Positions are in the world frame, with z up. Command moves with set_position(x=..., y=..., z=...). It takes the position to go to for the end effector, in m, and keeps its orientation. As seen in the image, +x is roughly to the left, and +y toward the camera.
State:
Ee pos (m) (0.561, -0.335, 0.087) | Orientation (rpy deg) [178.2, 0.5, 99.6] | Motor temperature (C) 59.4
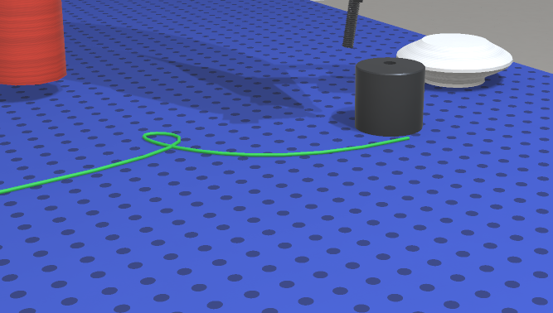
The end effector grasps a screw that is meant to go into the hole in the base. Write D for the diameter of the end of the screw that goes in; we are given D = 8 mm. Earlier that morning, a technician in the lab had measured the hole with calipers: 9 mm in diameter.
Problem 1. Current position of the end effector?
(0.561, -0.335, 0.087)
